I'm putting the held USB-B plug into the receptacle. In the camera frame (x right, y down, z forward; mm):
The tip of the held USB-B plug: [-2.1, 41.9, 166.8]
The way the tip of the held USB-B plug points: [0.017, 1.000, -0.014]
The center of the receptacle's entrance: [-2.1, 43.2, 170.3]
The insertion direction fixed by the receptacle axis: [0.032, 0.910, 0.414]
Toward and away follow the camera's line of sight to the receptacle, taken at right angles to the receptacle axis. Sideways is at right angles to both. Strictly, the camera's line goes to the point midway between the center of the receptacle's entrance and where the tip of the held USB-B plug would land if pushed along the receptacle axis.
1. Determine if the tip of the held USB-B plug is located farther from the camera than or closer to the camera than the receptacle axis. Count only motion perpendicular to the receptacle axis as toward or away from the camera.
Closer

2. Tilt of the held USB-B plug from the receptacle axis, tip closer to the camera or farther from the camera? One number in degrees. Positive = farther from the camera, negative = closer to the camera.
-25

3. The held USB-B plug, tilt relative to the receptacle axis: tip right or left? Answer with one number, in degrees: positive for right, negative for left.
-2
